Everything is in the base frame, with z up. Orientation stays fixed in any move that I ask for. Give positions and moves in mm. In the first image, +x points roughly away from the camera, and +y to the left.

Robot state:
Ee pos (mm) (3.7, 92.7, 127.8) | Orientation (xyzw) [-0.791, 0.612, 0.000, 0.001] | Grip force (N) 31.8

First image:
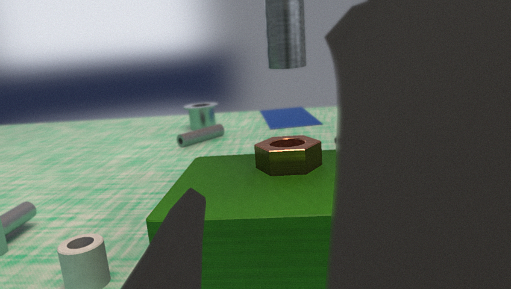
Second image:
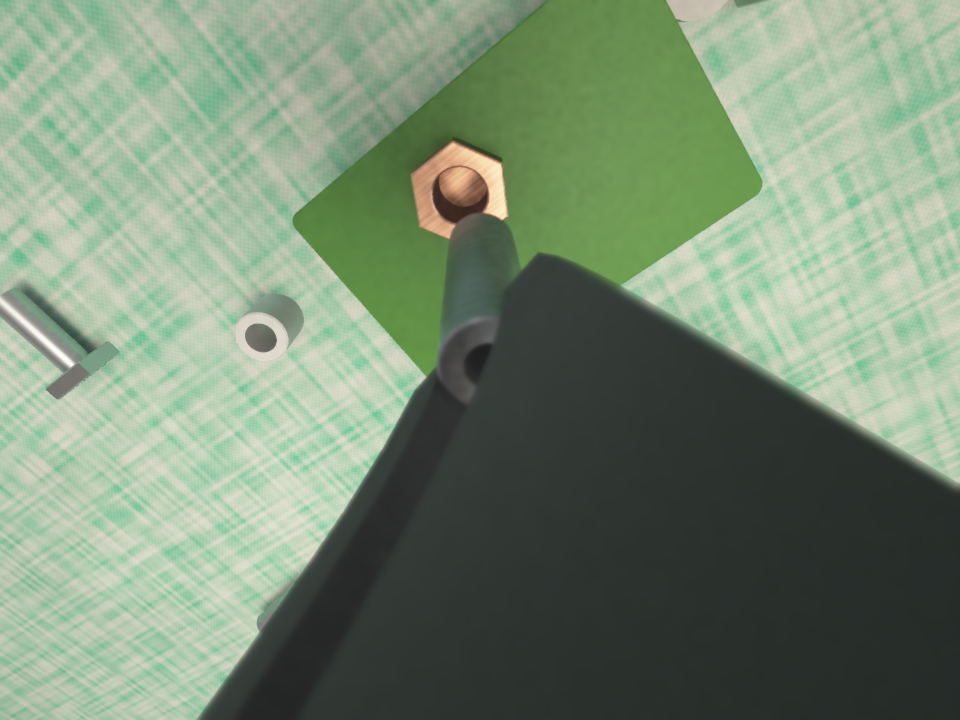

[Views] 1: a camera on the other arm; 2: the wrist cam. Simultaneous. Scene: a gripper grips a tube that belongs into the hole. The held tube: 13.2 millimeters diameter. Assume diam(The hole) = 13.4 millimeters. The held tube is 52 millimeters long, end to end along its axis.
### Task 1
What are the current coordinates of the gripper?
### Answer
(3.7, 92.7, 127.8)
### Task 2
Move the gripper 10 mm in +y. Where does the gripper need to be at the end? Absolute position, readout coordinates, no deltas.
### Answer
(3.7, 102.7, 127.8)
